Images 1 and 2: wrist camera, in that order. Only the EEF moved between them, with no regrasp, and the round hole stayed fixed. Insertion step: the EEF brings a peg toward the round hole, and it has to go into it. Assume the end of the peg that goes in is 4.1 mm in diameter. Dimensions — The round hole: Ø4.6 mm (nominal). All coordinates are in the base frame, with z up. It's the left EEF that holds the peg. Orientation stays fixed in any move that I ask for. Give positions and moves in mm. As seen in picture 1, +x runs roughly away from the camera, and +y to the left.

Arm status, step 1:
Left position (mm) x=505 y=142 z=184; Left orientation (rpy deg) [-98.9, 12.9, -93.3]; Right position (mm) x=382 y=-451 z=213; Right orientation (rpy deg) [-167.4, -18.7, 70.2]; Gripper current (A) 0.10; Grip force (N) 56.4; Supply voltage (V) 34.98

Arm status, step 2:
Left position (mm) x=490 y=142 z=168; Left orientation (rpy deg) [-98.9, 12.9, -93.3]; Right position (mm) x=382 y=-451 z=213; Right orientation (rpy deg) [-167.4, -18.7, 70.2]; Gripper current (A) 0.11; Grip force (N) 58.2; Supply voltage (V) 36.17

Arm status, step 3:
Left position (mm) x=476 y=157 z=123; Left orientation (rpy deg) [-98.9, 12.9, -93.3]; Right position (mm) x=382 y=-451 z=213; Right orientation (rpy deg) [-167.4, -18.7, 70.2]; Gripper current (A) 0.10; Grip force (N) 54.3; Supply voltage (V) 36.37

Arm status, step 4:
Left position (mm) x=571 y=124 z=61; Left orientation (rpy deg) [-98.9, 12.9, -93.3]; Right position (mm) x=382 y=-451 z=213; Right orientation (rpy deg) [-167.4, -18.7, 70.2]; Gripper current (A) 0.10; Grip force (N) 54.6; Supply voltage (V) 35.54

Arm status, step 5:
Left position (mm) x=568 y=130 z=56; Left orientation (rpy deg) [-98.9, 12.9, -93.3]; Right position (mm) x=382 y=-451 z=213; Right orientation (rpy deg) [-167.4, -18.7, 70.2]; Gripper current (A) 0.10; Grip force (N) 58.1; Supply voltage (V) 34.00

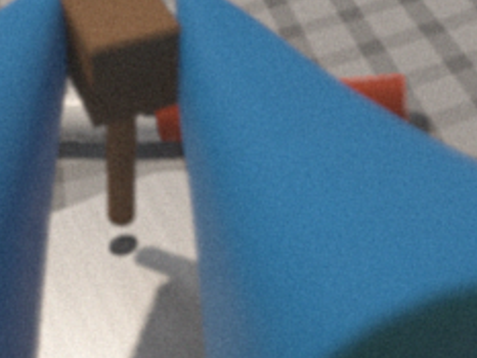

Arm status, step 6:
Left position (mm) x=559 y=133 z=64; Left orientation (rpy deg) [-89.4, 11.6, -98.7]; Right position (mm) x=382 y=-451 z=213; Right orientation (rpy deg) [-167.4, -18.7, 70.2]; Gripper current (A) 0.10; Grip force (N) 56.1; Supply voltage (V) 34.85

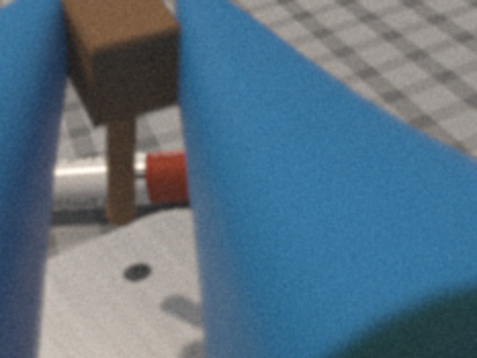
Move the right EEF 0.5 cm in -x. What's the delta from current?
x=-5 y=0 z=0
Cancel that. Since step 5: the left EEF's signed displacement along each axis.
x=-9 y=3 z=8
